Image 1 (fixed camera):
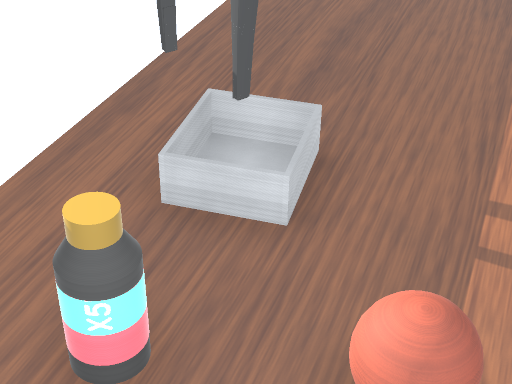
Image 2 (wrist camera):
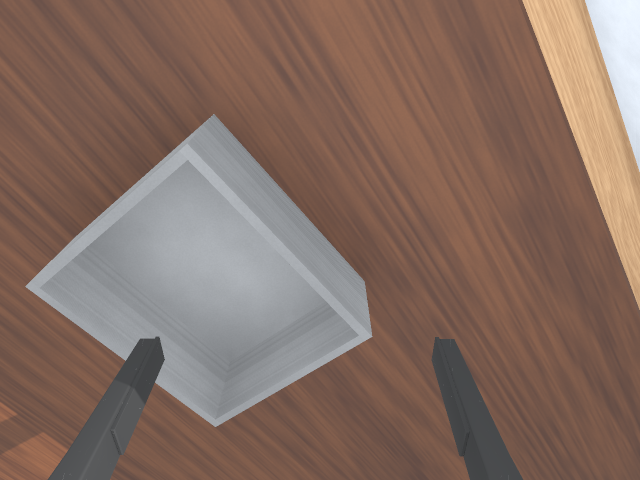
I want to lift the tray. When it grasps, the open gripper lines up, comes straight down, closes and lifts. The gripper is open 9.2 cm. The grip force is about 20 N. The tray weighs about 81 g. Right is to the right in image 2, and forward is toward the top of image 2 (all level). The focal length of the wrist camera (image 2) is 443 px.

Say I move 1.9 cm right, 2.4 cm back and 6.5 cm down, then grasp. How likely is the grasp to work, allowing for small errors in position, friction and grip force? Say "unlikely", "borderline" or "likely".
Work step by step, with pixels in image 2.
Open fingertips: (250, 292) and (437, 292)
Their height above the table: 0.8 cm
Way in: clear.
The fingers overlap it by 3.3 cm from their tips.
Width at the pads: 1.4 cm
Once gripped, the pads press on it about 20° from head-on.
Weight: about 81 g
Center of mass: (217, 276), 6.5 cm horizontally from the middle of where it's gripped
The pads can hold that.
Answer: likely

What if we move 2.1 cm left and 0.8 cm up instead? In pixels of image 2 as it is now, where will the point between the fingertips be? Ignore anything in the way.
(230, 364)

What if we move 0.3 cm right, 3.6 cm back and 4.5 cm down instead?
(309, 337)

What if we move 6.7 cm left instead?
(99, 346)

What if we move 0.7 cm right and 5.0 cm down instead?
(318, 267)

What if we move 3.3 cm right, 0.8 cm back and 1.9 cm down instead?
(384, 329)

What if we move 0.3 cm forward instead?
(297, 340)

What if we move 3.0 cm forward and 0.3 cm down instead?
(295, 270)

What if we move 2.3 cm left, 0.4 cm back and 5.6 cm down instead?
(254, 268)
